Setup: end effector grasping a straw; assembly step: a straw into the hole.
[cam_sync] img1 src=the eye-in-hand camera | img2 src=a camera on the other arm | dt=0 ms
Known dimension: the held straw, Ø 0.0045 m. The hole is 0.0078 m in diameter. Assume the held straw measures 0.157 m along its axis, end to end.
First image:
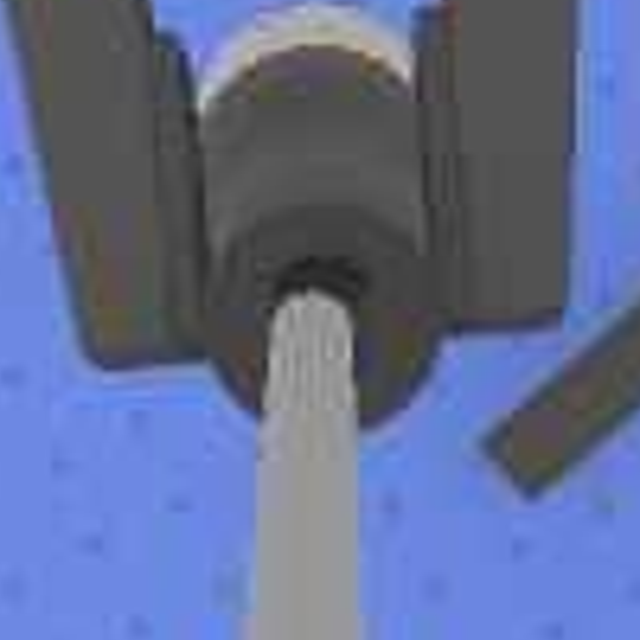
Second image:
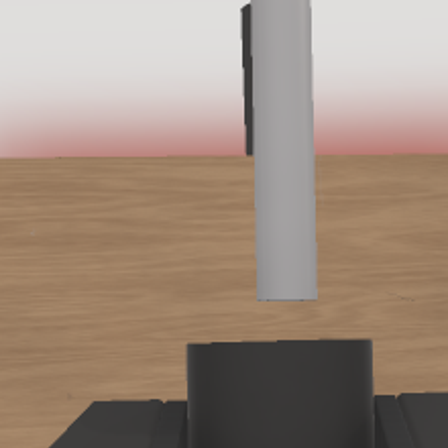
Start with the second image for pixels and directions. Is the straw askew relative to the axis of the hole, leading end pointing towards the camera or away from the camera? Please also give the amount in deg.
0.0°
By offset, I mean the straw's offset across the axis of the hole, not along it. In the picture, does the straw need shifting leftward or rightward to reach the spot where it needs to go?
It needs shifting leftward.
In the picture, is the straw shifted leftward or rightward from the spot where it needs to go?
It's shifted rightward.
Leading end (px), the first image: (311, 331)
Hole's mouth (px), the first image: (323, 320)
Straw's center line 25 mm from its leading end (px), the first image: (310, 404)
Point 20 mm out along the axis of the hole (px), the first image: (325, 375)
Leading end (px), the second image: (287, 300)
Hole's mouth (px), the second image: (278, 341)
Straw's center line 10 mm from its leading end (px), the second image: (284, 167)
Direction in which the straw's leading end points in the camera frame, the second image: [0.02, 1.00, -0.04]
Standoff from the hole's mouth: 3.1 mm
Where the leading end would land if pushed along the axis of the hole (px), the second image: (288, 341)
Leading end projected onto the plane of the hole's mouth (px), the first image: (311, 323)
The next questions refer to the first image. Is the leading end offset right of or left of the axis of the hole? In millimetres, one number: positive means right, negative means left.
-0.7
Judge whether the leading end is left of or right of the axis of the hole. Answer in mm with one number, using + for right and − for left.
-0.7
